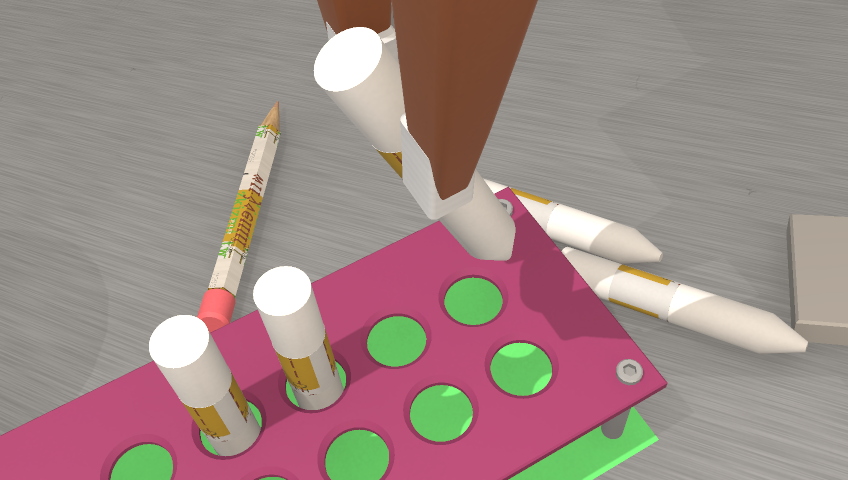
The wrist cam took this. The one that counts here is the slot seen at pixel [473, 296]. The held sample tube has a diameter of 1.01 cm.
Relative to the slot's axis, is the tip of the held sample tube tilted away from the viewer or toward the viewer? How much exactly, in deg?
Away, 8°
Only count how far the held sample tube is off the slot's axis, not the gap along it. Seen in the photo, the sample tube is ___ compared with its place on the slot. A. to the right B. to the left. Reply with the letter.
A
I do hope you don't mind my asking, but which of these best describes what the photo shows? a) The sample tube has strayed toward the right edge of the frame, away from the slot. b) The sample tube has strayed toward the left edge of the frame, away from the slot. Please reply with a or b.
a
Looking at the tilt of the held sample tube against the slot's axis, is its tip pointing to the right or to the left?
Right
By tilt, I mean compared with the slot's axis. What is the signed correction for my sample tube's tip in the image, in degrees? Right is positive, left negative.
-20°
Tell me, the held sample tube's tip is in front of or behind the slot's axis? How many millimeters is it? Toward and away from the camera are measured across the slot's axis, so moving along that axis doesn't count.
In front, 5.2 mm
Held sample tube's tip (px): (505, 254)
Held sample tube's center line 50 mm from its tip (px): (389, 111)
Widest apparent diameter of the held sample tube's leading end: 13 px
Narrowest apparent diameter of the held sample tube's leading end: 11 px
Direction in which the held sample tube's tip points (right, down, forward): [0.40, 0.42, 0.81]
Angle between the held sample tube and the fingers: 24°
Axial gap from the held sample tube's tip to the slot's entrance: 24.0 mm
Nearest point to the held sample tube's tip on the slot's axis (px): (471, 231)
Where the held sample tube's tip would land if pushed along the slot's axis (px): (503, 317)
